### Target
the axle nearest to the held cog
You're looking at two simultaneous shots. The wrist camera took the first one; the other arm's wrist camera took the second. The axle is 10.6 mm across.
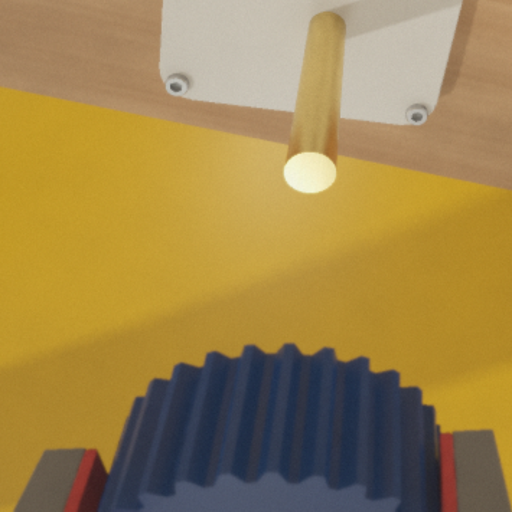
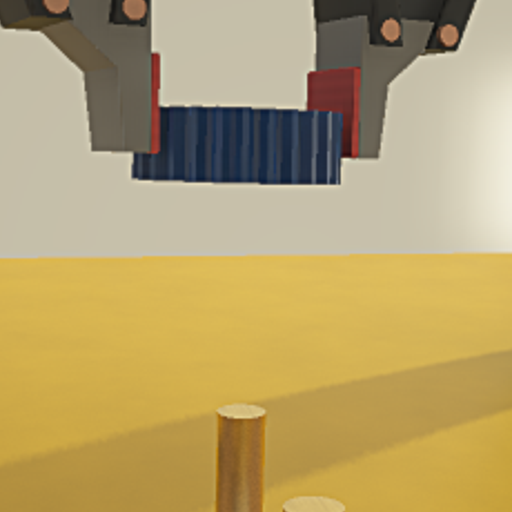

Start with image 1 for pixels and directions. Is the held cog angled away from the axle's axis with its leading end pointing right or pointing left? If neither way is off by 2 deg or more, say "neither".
neither
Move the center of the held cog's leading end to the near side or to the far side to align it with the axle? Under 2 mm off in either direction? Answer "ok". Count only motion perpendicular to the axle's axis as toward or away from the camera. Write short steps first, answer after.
Image 1: leading end at (285, 438), axle at (310, 172)
Image 2: leading end at (236, 181), axle at (241, 411)
Let g be the gap along the axis, d the offset away from image 1's camera, and s the offset to the right in image 1
s ≈ 1.0 mm
In image 1 it looks 36.6 mm out along the axis: 0.66 g + 0.75 d = 36.6
In image 2 it looks 48.8 mm out along the axis: 0.96 g + 0.28 d - 0.08 s = 48.8
Solving: g = 49.3 mm, d = 5.4 mm
Answer: near side
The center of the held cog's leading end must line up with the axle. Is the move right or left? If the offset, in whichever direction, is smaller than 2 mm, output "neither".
neither
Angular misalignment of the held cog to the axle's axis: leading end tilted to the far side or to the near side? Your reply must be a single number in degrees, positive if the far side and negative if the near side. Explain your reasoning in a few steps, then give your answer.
If it were straight, the held cog would be seen about 59° from end-on
It's seen about 63° from end-on
Its rear end leans 63 - 59 = 4° to the far side, so its leading end points to the near side
Answer: -4
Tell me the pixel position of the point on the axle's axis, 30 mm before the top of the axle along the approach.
(295, 297)
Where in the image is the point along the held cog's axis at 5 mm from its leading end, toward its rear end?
(281, 477)
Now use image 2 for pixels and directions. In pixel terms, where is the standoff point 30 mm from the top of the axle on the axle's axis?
(244, 275)
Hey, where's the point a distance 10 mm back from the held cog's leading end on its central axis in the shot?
(237, 134)
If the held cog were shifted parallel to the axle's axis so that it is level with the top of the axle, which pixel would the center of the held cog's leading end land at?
(231, 405)
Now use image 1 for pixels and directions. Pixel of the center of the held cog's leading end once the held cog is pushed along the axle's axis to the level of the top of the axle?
(312, 191)
